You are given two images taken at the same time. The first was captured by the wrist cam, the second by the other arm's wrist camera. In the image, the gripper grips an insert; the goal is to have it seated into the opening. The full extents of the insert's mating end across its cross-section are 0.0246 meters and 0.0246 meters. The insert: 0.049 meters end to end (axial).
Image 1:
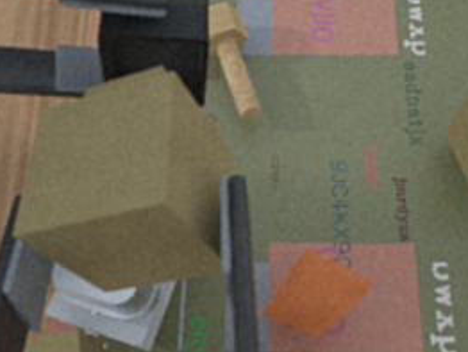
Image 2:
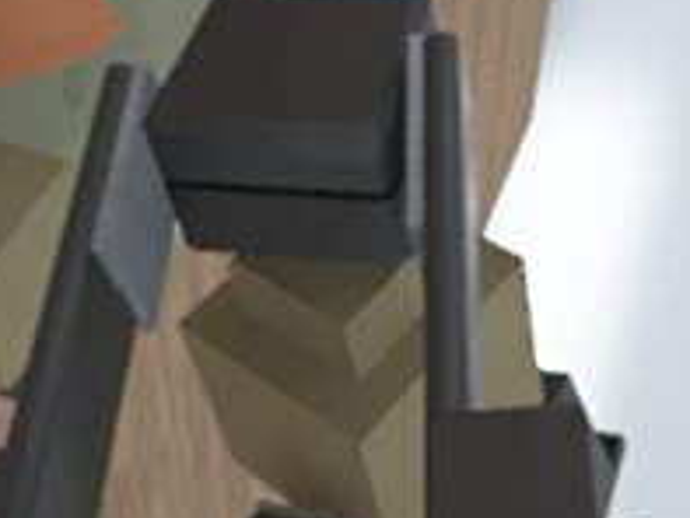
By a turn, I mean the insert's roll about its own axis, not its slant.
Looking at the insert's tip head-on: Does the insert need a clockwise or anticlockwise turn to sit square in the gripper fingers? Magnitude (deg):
anticlockwise, 17°

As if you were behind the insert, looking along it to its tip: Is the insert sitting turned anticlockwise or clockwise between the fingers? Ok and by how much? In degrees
anticlockwise, 17°

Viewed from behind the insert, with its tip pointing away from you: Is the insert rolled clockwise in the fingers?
no
